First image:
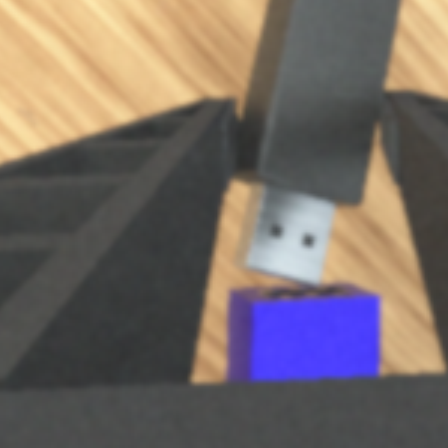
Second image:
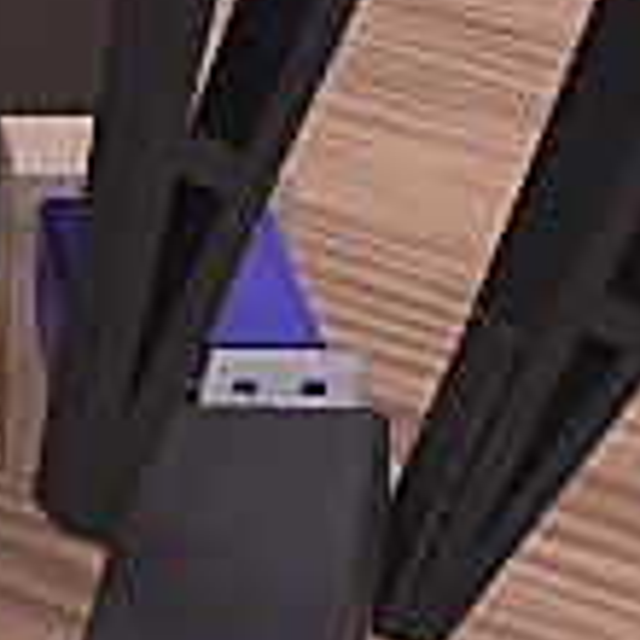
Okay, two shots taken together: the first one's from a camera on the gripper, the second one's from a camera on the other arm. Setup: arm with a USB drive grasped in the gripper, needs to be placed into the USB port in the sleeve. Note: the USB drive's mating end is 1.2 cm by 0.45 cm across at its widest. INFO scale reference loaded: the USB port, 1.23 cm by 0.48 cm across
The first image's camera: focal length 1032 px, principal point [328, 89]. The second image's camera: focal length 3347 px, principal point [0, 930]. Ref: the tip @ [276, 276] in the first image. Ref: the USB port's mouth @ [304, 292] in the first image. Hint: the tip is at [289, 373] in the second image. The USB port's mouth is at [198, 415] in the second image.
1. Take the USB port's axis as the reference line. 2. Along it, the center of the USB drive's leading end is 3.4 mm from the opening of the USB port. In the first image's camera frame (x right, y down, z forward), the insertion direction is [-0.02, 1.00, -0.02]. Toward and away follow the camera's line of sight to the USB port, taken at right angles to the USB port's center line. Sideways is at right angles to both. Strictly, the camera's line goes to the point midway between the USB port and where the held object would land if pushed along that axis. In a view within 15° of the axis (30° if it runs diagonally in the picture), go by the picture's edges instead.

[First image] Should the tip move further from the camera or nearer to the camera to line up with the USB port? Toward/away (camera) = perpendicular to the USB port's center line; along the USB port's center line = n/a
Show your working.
The first image: tip at [276, 276], USB port at [304, 292]
The second image: tip at [289, 373], USB port at [198, 415]
Let g be the gap along the axis, d the offset away from the first image's camera, and s the offset to the right in the first image
s ≈ -4.0 mm
In the first image it looks 2.1 mm out along the axis: 0.98 g + 0.18 d = 2.1
In the second image it looks 7.7 mm across the axis (right is positive): -0.66 d - 0.75 s = 7.7
Solving: g = 3.5 mm, d = -7.1 mm
Answer: further

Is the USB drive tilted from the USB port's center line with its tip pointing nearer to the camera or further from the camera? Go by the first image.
nearer

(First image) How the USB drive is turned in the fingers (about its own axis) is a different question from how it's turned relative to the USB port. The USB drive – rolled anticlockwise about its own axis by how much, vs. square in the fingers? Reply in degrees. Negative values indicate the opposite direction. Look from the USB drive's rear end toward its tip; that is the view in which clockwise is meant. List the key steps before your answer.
Across its tip, its midline runs from [238, 266] to [312, 285]
Square in the fingers, that would run from [234, 267] to [318, 285]
So it's rolled about 31° anticlockwise
Answer: 31

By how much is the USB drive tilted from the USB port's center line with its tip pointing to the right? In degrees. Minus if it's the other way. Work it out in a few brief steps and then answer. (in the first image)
Tip at [276, 276]
30 mm back along its center line: [319, 74]
If it were straight, that would be at [281, 62]
The difference has a component of 39.0 px to the right
At about 6.95 px/mm, that's 39.0 / 6.95 = 5.6 mm
Its rear end leans asin(5.6 / 30) = 11° that way, so its tip points to the left
Answer: -11

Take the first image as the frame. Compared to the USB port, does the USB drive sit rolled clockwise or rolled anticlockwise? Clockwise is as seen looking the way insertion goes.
anticlockwise

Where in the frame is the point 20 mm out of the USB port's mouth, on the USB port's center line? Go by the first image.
[307, 155]

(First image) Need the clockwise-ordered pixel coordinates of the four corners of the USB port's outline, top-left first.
[259, 291], [335, 287], [348, 292], [270, 297]

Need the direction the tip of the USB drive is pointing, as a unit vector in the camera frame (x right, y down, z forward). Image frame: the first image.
[-0.20, 0.94, -0.26]

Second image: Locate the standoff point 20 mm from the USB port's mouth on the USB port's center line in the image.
[235, 528]

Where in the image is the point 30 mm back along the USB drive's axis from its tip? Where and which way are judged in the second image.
[237, 600]

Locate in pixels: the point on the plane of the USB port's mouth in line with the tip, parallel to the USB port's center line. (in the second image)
[282, 355]

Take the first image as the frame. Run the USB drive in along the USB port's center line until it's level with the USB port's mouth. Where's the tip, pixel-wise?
[275, 300]

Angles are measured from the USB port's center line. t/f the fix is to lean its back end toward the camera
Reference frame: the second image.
true
